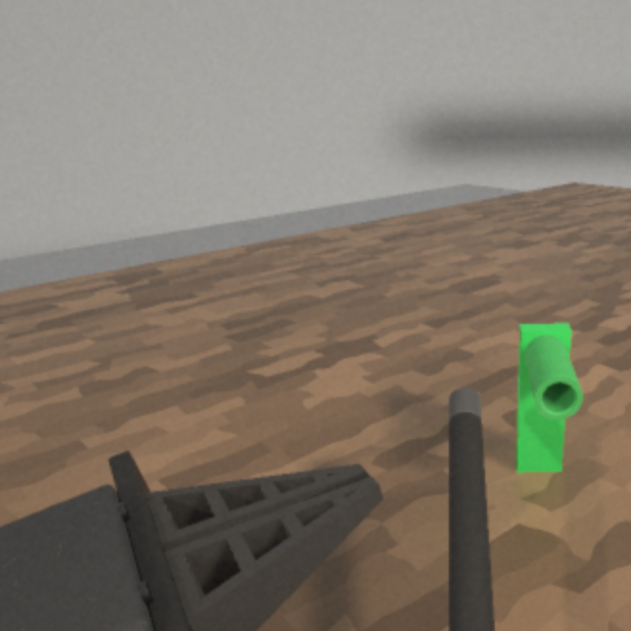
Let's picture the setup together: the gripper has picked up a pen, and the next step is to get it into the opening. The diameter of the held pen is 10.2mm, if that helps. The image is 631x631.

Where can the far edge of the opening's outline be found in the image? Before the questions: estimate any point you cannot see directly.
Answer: (560, 413)
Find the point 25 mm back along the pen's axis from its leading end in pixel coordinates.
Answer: (466, 451)
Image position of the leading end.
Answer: (464, 398)
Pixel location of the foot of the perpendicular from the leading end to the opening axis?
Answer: (559, 402)
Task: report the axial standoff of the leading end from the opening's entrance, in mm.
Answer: 3
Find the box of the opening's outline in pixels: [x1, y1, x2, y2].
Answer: [542, 383, 574, 413]
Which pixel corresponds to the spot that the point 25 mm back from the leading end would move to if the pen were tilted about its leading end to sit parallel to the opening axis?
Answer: (464, 436)
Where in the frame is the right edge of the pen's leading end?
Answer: (477, 396)
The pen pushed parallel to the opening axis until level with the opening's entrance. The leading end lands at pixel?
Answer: (464, 394)
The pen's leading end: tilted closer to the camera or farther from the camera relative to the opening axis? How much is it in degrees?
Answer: 12° closer
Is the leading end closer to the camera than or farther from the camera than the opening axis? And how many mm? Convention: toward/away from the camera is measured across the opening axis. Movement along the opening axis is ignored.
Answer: 7 mm closer
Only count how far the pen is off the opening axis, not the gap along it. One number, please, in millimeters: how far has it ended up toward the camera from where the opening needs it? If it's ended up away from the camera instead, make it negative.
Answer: +7 mm
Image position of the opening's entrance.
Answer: (558, 398)
